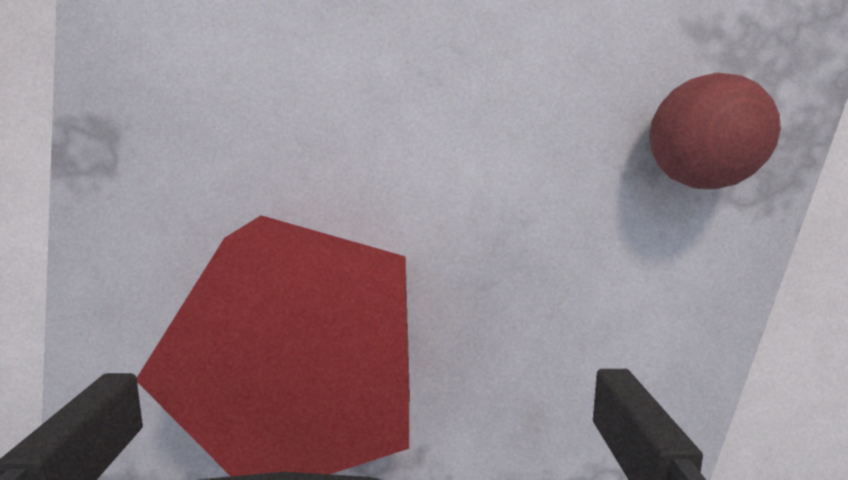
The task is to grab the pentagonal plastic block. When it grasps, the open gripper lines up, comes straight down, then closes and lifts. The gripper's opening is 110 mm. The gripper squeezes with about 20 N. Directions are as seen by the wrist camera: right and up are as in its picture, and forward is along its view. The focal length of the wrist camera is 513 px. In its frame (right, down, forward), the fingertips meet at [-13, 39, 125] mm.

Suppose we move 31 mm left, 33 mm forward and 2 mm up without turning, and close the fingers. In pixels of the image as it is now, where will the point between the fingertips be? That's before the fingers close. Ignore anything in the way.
[281, 357]

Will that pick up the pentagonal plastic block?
Yes
